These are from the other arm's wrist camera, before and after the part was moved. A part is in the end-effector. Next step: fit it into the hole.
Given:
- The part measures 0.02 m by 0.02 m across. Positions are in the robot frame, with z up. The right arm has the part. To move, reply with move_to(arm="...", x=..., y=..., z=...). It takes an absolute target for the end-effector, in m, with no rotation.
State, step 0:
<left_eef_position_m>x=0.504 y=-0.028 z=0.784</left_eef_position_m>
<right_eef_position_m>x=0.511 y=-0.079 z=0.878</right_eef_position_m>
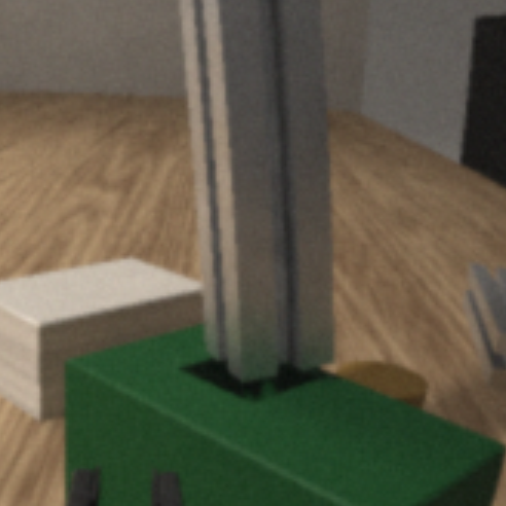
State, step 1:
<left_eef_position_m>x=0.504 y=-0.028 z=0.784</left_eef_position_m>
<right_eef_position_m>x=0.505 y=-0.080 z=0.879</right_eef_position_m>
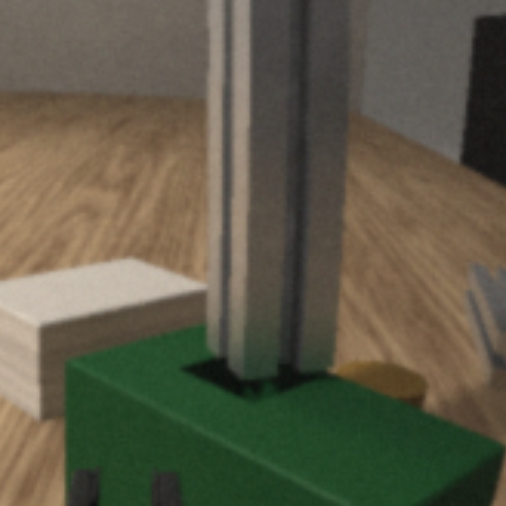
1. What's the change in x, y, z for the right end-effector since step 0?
x=-0.006 y=-0.001 z=0.001

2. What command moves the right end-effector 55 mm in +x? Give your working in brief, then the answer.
Now at x=0.505 y=-0.080 z=0.879
Move by x=0.055 y=0.000 z=0.000
x: 0.505 + 0.055 = 0.560
y: -0.080 + 0.000 = -0.080
z: 0.879 + 0.000 = 0.879
Answer: move_to(arm="right", x=0.560, y=-0.080, z=0.879)
